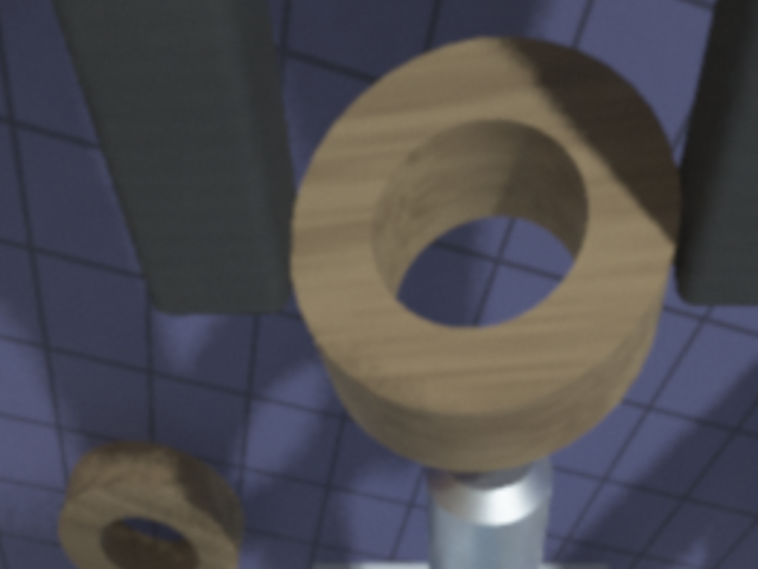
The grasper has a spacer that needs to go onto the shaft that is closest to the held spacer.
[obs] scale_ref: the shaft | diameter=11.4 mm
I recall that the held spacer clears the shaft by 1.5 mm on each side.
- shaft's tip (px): [489, 458]
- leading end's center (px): [485, 307]
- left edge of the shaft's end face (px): [446, 457]
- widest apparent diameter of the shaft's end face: 87 px
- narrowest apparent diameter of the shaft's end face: 65 px
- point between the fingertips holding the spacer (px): [480, 263]
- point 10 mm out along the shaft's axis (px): [495, 355]
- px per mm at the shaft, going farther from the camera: 8.5
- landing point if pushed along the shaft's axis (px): [480, 433]
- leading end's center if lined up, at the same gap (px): [496, 333]
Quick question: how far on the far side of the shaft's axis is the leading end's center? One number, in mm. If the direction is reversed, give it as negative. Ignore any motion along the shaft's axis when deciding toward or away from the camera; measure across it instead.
2.9
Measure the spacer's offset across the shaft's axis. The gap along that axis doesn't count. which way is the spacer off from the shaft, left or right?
left
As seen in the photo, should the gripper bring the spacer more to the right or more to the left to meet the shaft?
It should bring it more to the right.
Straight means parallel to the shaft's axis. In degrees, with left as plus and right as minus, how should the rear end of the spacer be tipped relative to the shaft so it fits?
-5°
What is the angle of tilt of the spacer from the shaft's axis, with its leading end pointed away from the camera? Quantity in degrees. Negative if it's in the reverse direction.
20
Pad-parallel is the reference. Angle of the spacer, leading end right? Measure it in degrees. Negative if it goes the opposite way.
5
